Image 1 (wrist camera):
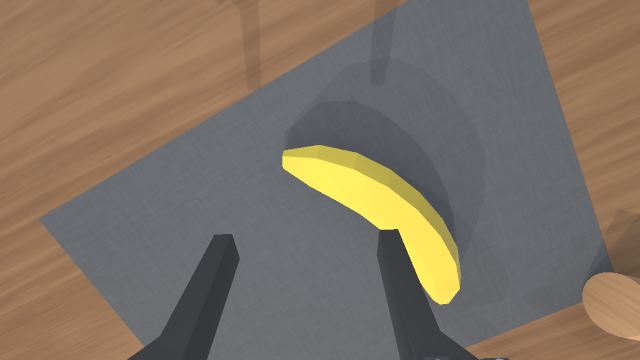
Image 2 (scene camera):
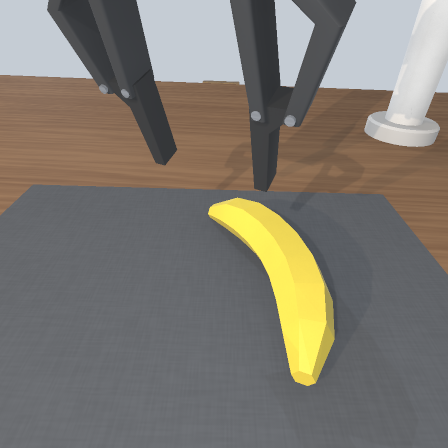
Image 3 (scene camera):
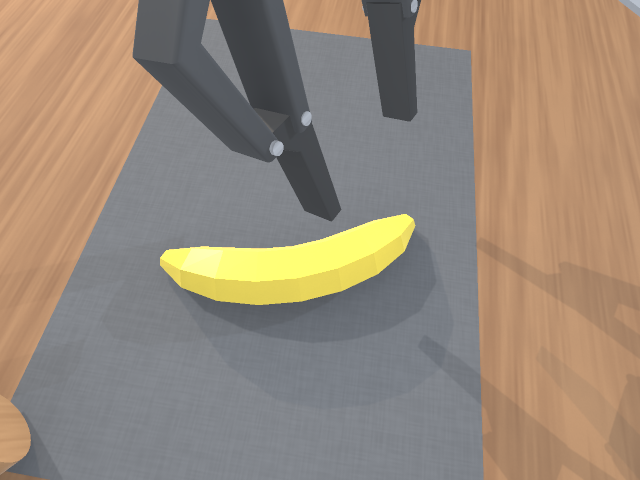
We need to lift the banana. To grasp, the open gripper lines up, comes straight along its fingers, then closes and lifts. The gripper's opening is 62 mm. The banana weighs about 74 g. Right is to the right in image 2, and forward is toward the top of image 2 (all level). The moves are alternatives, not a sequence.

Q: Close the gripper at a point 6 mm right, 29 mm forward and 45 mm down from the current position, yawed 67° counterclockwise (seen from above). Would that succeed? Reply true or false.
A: false

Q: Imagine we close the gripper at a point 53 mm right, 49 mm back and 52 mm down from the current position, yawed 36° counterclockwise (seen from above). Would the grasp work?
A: Yes

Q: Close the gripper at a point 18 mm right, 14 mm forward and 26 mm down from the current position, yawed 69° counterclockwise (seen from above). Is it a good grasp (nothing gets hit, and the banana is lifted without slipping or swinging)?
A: No

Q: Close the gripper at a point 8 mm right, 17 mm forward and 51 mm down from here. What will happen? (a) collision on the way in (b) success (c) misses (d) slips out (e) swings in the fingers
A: a

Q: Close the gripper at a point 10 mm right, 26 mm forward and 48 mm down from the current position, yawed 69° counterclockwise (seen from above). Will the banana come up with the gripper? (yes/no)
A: yes

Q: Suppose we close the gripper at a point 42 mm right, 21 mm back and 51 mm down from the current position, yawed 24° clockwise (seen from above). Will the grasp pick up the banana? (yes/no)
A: no

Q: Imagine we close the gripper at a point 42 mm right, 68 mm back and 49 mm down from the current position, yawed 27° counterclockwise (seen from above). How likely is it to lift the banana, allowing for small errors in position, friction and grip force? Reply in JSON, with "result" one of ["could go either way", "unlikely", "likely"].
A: {"result": "likely"}
